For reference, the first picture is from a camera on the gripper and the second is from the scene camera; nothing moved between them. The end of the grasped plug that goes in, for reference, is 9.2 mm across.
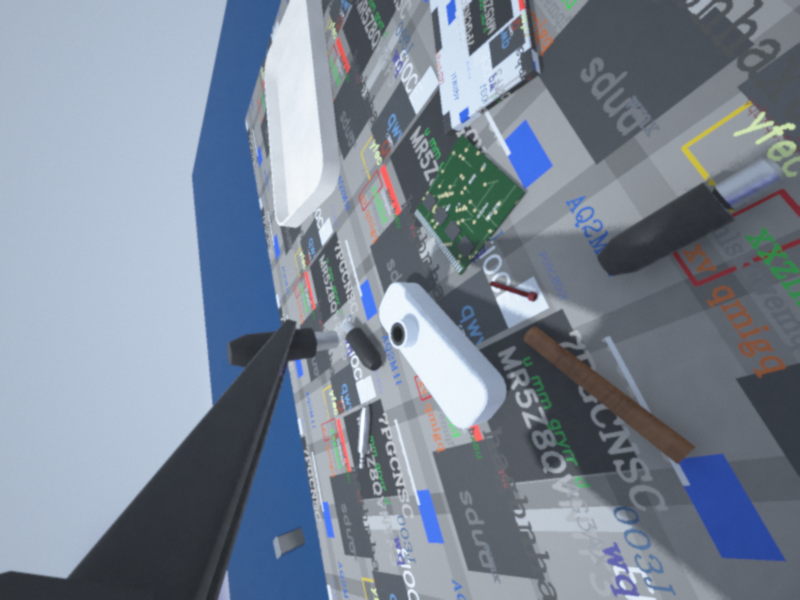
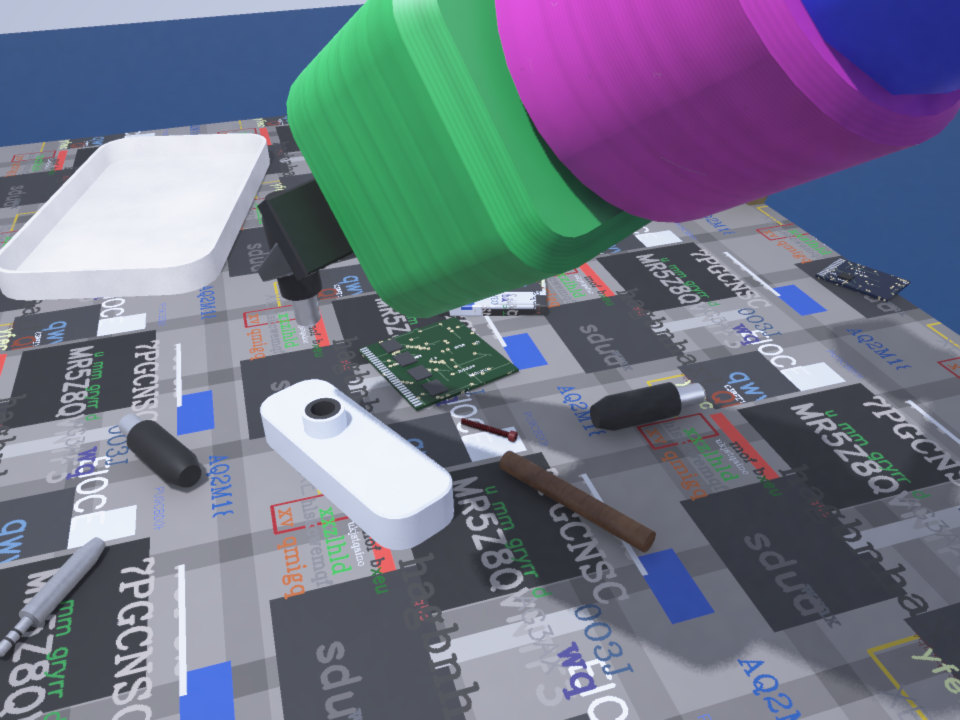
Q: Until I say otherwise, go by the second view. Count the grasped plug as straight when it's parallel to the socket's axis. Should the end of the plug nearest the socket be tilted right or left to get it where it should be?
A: left
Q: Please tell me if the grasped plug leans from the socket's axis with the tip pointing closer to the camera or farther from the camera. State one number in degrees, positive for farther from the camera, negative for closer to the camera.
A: 2
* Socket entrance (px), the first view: (397, 334)
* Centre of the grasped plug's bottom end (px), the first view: (337, 338)
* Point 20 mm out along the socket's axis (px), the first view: (369, 336)
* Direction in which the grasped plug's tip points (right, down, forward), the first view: [0.80, -0.06, 0.59]
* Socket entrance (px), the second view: (322, 408)
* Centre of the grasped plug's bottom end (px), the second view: (309, 322)
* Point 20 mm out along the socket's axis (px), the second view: (316, 366)
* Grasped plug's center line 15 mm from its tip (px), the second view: (301, 287)
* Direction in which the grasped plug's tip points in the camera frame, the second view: [0.08, 0.80, 0.60]
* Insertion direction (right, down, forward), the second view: [0.02, 0.83, 0.55]
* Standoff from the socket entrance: 39.6 mm
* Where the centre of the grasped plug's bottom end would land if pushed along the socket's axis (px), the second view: (322, 408)
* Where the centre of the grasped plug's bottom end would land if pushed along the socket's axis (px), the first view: (397, 334)
